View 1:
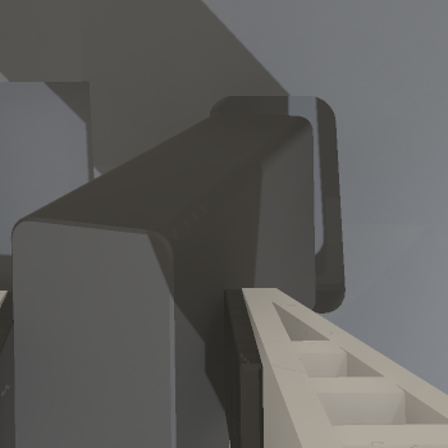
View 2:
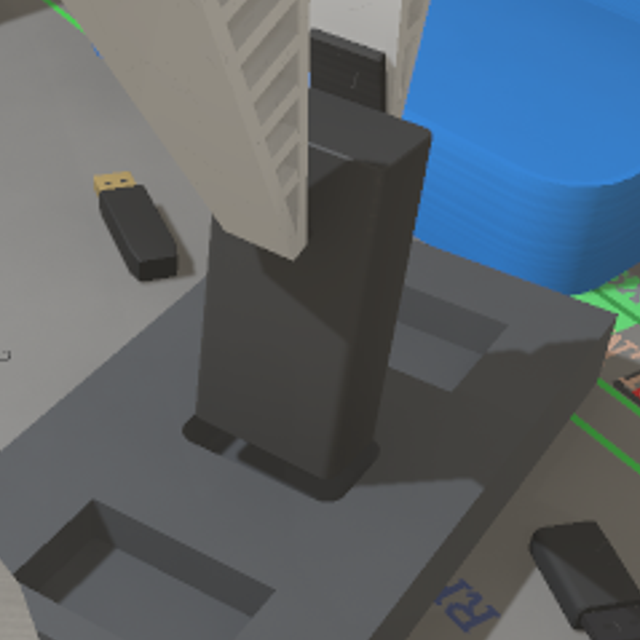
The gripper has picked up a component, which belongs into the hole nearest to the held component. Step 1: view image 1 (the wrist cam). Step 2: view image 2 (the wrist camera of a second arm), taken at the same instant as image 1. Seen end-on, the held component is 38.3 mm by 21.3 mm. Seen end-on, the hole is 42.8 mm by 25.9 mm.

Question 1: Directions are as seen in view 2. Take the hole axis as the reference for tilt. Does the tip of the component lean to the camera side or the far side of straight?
It leans to the camera side, by 2°.
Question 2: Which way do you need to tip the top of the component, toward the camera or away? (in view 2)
toward
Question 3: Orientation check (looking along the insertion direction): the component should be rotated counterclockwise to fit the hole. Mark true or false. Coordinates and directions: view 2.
True
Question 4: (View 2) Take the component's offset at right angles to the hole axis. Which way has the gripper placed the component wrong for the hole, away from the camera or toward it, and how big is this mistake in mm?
Away from the camera, 2.6 mm.
